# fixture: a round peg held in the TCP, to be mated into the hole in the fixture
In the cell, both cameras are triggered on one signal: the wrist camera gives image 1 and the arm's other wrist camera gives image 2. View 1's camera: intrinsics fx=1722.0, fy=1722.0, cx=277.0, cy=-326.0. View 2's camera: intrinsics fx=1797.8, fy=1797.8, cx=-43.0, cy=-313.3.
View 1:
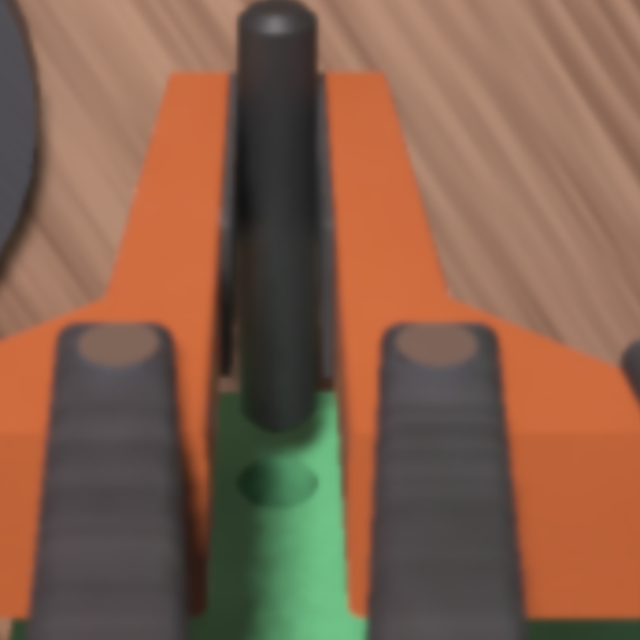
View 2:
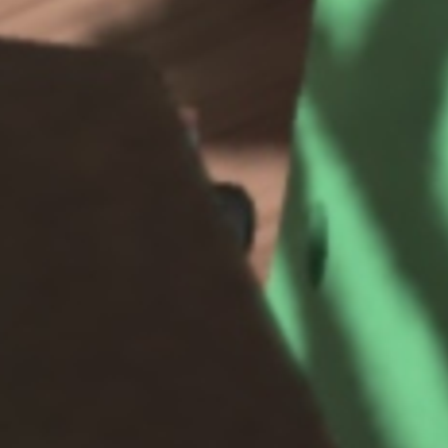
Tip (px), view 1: (277, 416)
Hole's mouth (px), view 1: (277, 482)
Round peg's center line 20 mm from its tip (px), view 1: (277, 192)
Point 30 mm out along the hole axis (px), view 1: (277, 143)
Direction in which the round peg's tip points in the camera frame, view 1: [0.00, 0.98, 0.18]
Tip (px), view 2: (250, 227)
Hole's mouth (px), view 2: (317, 244)
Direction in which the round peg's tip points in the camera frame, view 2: [0.99, 0.12, 0.02]
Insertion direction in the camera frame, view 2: [0.99, 0.12, 0.02]
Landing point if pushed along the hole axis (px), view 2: (313, 234)
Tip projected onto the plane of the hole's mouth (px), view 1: (277, 470)
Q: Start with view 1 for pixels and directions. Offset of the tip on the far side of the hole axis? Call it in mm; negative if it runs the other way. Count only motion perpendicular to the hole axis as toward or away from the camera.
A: +1.6
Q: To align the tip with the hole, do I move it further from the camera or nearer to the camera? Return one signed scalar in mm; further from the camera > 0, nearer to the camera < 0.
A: -1.6
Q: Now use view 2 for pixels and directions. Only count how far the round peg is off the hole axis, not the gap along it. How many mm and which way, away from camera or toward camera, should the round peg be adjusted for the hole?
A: 1.4 mm toward the camera.
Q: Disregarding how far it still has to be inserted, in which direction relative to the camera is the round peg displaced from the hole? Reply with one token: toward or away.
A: away
